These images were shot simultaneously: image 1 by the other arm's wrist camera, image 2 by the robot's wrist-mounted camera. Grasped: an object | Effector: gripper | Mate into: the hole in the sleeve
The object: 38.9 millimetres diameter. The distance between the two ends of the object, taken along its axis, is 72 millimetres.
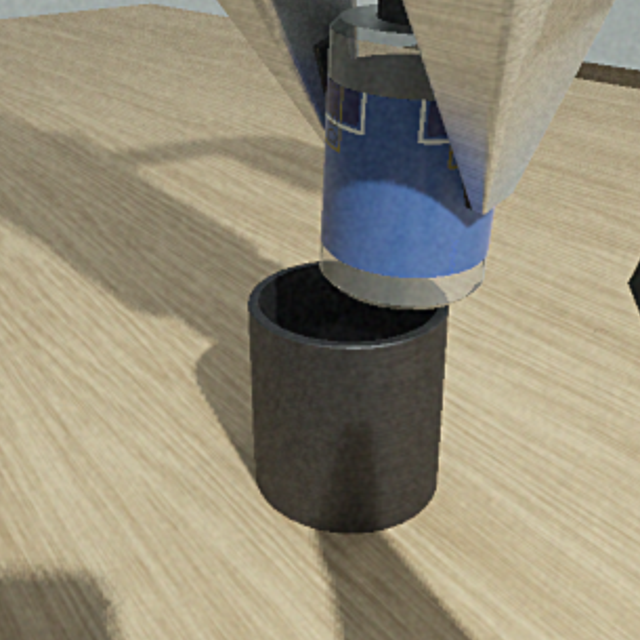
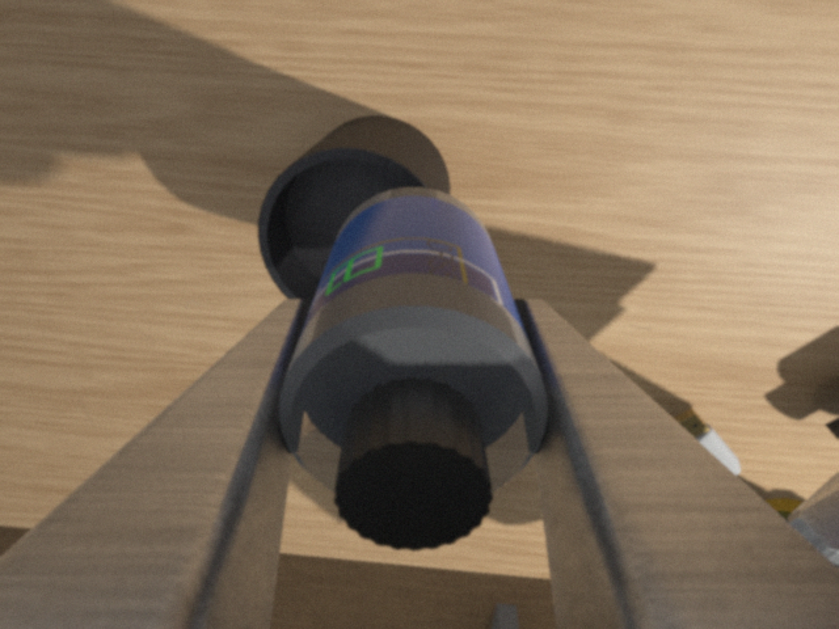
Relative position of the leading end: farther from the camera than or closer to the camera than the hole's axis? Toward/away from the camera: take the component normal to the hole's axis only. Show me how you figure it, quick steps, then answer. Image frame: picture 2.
Picture 2: leading end at [413, 264], hole at [352, 247]
Picture 1: leading end at [400, 273], hole at [347, 298]
Let g be the gap along the axis, d the offset away from picture 2's camera, and s the offset to the right in picture 2
s ≈ 16.1 mm
In picture 2 it looks -3.0 mm out along the axis: 0.41 g + 0.9 d - 0.13 s = -3.0
In picture 1 it looks 6.3 mm out along the axis: 0.9 g - 0.17 d - 0.4 s = 6.3
Solving: g = 12.9 mm, d = -6.9 mm
Final answer: closer
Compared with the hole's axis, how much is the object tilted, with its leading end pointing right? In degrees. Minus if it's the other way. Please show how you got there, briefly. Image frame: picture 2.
Leading end at [413, 264]
50 mm back along its center line: [413, 390]
If it were straight, that would be at [390, 389]
The difference has a component of 21.7 px right
At about 6.25 px/mm, that's 21.7 / 6.25 = 3.5 mm
Its back end leans asin(3.5 / 50) = 4° that way, so its leading end points left
Final answer: -4
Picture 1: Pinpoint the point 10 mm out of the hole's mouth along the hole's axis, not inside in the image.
[347, 263]
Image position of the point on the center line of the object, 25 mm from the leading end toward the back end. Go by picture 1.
[409, 174]
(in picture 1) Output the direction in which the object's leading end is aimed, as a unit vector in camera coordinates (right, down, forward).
[0.00, 0.89, 0.46]
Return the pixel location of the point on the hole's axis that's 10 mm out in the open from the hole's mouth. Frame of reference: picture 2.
[345, 262]
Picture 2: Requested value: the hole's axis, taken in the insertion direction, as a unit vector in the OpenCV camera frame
[0.07, -0.49, 0.87]
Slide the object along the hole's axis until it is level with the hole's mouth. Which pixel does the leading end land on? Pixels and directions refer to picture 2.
[416, 244]
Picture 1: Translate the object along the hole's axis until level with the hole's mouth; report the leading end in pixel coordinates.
[398, 321]
